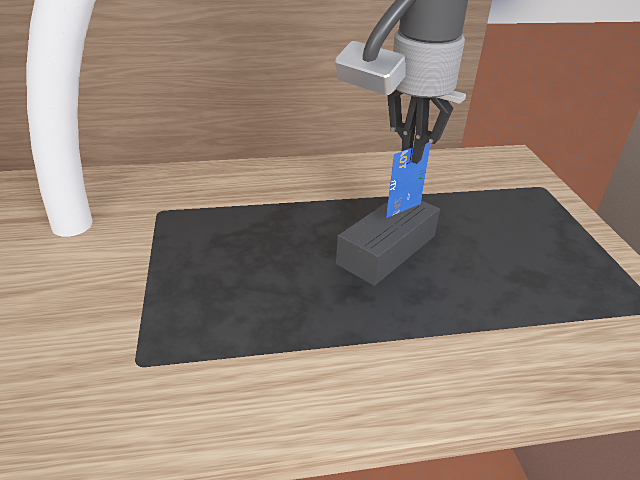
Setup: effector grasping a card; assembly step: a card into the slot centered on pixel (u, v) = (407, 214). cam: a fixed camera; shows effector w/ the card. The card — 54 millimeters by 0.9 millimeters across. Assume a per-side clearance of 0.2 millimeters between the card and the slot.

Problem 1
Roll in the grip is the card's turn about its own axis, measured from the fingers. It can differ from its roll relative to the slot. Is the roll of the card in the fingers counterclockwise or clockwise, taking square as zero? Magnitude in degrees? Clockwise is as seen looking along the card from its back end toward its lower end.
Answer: 22° clockwise

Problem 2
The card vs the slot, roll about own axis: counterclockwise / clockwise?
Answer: Clockwise

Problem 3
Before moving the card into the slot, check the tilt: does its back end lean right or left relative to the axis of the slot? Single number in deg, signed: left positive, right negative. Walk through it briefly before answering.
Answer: Lower end at [403, 210]
50 mm back along its center line: [408, 175]
If it were straight, that would be at [409, 174]
The difference has a component of 0.3 px left
At about 0.88 px/mm, that's 0.3 / 0.88 = 0.3 mm
Its back end leans asin(0.3 / 50) = 0° that way
Answer: 0

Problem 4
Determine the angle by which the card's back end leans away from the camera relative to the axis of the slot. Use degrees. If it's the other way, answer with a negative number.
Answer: -2

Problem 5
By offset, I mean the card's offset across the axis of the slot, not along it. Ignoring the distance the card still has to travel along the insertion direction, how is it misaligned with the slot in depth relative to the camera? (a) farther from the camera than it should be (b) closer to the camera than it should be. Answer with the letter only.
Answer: b

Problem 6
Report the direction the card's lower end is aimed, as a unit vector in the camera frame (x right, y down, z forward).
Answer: [-0.02, 0.78, 0.63]

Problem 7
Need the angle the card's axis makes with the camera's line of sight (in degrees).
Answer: 55

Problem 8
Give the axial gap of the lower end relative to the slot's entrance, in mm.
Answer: 16.2

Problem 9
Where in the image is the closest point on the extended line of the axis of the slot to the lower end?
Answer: [409, 203]

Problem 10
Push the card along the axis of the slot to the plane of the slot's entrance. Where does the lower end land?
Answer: [401, 221]
